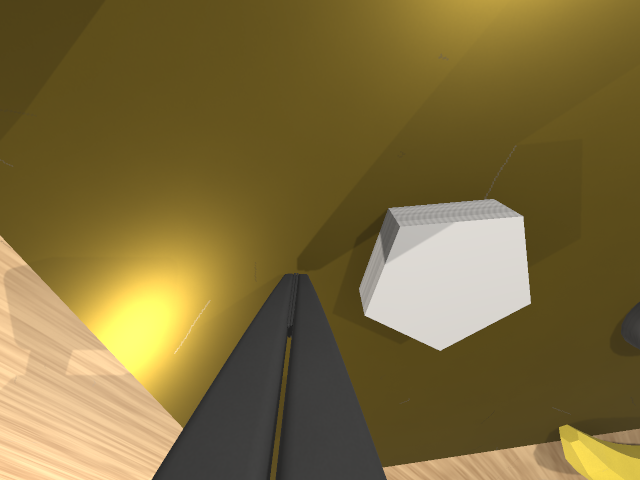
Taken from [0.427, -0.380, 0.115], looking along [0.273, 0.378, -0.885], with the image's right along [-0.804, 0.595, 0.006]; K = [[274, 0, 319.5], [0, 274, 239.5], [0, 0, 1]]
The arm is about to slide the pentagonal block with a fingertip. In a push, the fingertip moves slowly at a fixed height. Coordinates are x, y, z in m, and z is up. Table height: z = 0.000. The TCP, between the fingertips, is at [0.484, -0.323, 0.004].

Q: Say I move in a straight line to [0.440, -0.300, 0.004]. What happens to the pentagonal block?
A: It slides along with almost no turn.

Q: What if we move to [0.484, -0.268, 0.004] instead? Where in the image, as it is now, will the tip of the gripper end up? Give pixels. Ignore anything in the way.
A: [356, 341]

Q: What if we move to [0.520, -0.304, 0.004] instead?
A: [266, 332]

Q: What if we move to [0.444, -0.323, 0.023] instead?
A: [372, 256]
